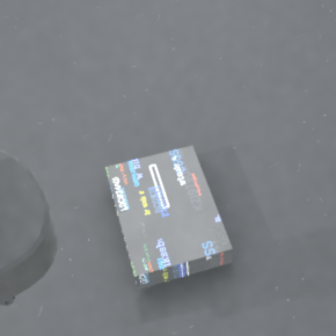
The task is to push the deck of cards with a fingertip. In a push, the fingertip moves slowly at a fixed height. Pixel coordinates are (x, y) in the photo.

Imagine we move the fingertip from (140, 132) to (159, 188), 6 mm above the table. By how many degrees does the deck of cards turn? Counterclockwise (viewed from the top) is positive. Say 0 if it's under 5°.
0
